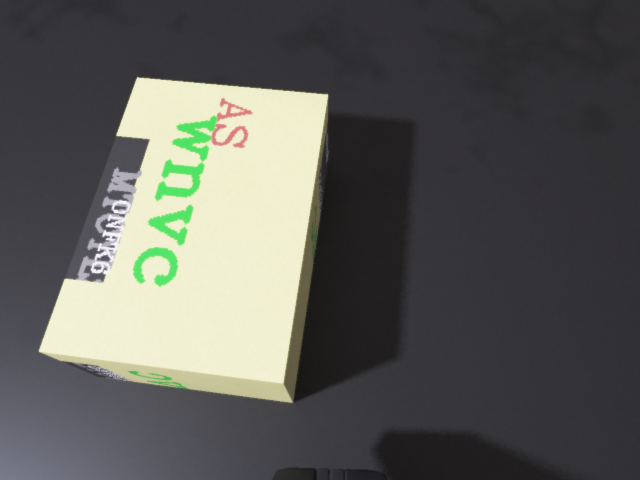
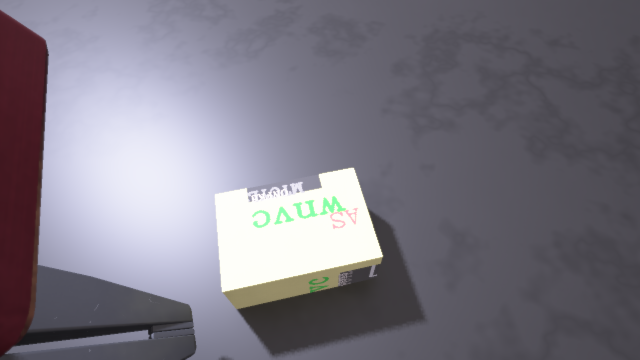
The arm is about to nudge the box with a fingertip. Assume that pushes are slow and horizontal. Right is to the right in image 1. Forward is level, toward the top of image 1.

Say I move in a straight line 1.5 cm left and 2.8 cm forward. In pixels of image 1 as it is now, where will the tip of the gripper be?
(254, 327)

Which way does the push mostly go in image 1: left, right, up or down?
up

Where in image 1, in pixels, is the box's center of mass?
(213, 235)

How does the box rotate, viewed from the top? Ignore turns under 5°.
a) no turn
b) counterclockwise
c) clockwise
a

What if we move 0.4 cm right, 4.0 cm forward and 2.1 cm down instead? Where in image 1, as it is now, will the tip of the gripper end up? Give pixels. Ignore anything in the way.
(345, 300)
